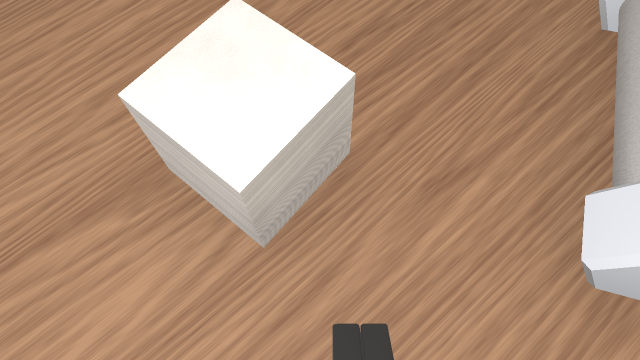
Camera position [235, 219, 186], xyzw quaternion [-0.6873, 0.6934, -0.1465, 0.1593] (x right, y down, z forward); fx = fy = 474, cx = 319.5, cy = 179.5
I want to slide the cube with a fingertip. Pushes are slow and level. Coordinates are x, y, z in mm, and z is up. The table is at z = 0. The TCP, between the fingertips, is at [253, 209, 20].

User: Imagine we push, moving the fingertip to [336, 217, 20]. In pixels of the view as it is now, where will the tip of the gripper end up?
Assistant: [331, 128]

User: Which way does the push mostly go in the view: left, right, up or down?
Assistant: up

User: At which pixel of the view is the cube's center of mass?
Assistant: [250, 127]

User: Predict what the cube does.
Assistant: It slides, and turns counterclockwise by about 25° (seen from above).

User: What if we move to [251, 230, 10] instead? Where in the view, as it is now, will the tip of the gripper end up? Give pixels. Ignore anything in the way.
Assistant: [300, 353]

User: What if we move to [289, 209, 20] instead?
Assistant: [355, 238]
